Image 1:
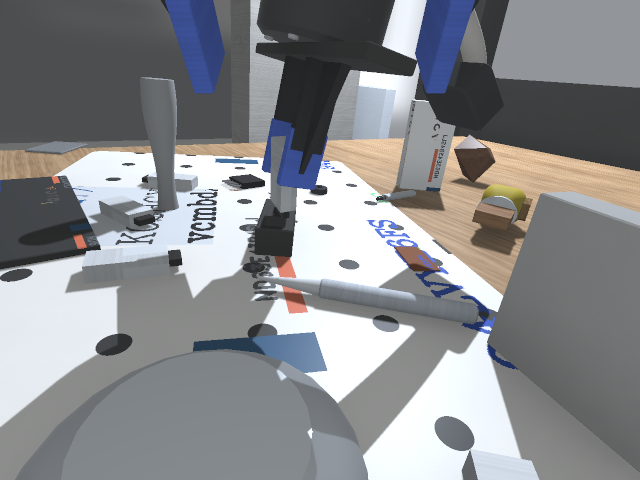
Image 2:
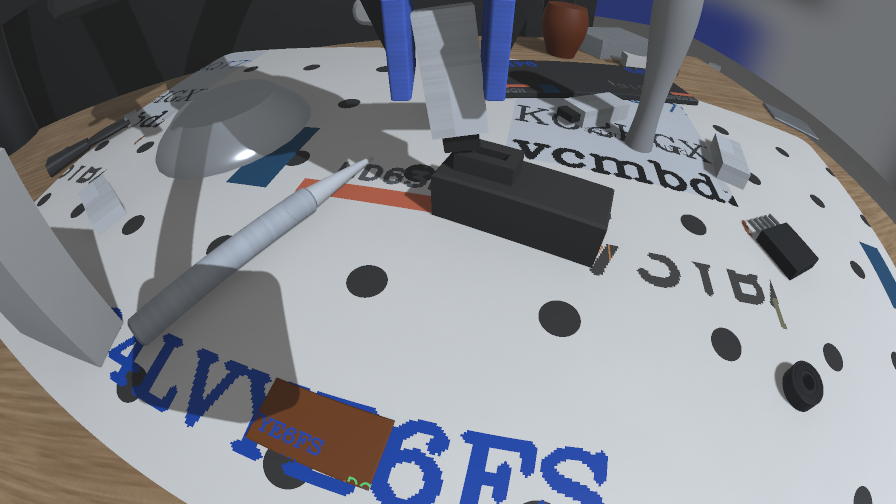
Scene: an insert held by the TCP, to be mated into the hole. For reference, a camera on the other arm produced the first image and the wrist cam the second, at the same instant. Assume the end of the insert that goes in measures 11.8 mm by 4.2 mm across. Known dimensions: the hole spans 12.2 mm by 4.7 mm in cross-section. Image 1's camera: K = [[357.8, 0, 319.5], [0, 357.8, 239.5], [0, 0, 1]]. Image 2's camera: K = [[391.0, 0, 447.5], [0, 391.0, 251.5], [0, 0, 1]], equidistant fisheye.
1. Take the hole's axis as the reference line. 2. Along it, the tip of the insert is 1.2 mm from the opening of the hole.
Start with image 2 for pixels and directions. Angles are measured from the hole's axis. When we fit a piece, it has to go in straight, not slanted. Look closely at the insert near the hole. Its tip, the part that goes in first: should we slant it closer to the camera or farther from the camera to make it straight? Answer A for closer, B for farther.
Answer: B
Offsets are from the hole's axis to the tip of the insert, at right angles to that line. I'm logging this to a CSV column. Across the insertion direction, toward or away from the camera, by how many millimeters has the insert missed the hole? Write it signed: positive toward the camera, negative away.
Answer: 1.3
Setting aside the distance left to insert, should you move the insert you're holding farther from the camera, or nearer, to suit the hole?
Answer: Farther
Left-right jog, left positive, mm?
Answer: -9.2 mm
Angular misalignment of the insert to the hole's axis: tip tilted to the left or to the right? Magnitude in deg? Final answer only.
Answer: Right, 10 degrees
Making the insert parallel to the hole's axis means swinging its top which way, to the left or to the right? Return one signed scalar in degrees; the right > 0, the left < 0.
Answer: +10
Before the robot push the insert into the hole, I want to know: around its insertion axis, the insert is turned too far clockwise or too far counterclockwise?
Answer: Too far counterclockwise
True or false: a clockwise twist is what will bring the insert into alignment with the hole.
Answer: True
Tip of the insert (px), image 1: [282, 213]
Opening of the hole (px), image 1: [276, 210]
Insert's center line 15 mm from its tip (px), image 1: [283, 192]
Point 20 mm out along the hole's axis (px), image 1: [278, 180]
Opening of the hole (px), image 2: [490, 151]
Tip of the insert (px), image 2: [462, 148]
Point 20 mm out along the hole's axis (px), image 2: [495, 96]
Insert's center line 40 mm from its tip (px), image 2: [445, 27]
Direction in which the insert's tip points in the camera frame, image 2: [0.14, 0.74, 0.66]
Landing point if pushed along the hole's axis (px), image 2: [462, 151]
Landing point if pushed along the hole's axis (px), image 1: [282, 215]
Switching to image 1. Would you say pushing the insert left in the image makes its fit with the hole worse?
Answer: No
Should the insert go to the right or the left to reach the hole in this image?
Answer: The left
